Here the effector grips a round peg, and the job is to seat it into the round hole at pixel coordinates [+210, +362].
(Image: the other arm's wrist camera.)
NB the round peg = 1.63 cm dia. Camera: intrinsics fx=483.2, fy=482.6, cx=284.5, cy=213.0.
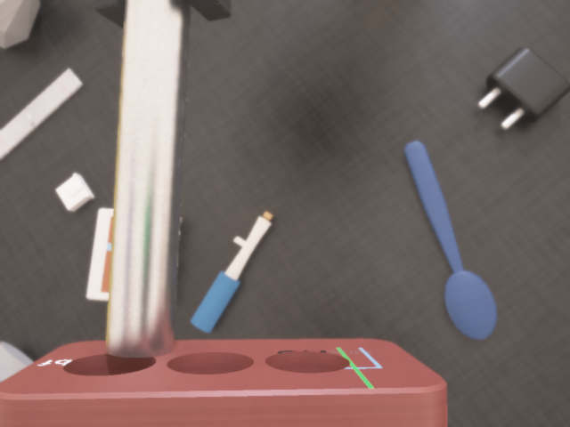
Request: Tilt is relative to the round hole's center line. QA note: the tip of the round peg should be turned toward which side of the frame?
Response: Right
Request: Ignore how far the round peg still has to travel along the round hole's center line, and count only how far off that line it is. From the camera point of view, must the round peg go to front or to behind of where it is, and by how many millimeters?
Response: To front, 14.2 mm
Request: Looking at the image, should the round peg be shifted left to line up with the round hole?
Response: No
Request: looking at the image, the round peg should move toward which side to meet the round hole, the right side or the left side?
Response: the right side
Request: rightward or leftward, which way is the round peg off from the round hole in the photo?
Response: leftward
